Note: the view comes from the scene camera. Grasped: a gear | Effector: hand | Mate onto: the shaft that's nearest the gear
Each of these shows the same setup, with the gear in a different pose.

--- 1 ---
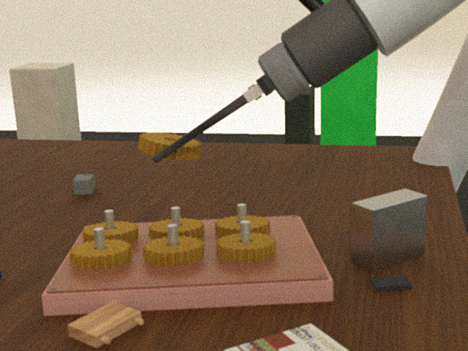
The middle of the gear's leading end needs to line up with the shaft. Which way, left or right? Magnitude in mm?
left, 1.0 mm
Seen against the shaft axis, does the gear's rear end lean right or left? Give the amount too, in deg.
right, 11°

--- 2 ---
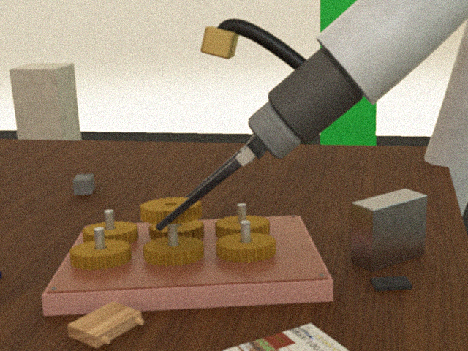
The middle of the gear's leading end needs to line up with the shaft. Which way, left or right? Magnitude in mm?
right, 0.2 mm
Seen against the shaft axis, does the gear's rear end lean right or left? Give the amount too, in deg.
0°

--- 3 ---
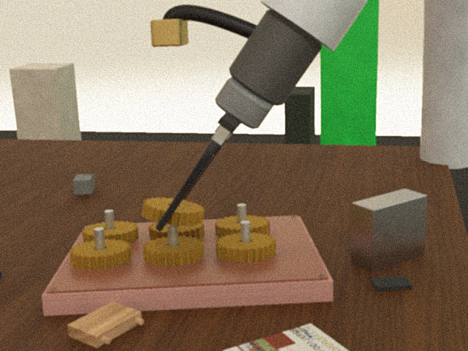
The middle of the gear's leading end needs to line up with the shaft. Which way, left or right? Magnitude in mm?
left, 0.6 mm
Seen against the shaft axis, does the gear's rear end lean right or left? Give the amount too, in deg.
right, 11°

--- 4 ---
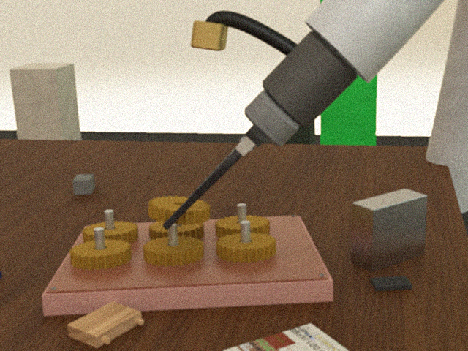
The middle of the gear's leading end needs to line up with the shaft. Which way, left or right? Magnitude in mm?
left, 6.6 mm
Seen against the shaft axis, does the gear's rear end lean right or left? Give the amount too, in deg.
right, 7°

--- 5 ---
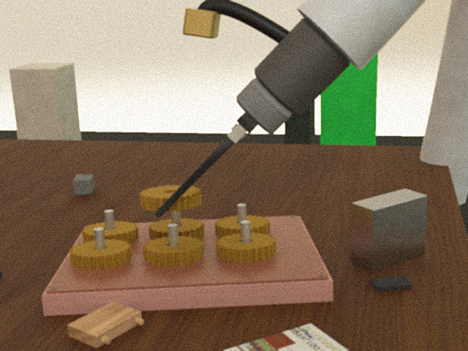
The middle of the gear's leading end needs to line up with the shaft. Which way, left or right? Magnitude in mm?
0.0 mm
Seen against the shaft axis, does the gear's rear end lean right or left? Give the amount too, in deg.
0°

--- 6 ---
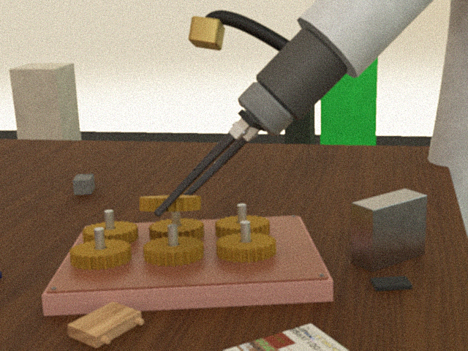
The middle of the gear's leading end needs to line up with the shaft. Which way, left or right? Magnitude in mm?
right, 0.9 mm
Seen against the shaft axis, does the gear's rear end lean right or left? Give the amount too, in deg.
right, 2°

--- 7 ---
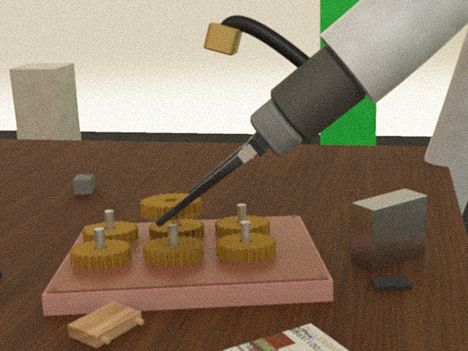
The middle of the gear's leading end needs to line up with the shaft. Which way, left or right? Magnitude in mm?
0.0 mm
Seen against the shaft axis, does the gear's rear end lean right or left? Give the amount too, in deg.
0°
